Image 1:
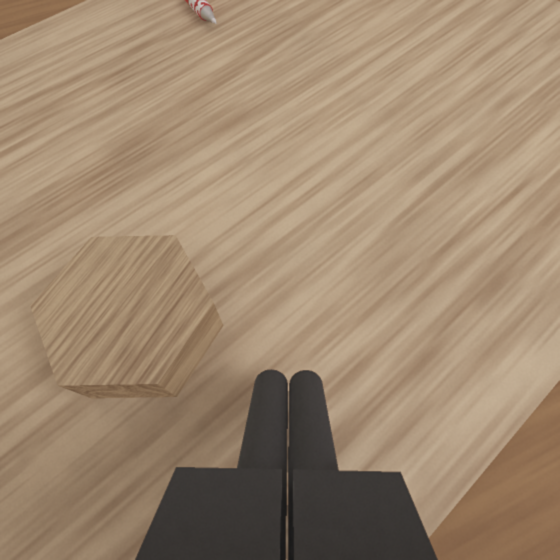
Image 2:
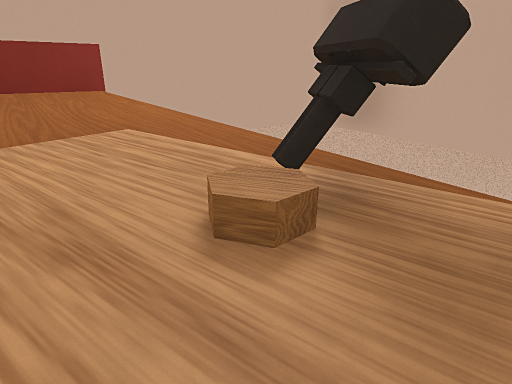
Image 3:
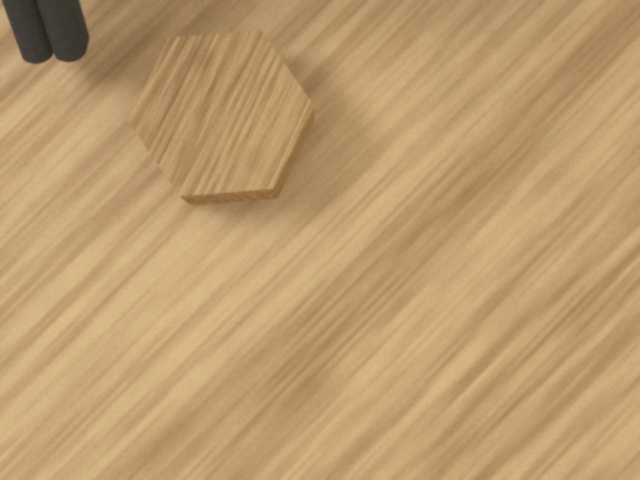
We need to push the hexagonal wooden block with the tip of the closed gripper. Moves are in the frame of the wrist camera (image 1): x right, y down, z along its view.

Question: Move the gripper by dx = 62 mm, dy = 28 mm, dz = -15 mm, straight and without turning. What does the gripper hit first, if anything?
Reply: Nothing
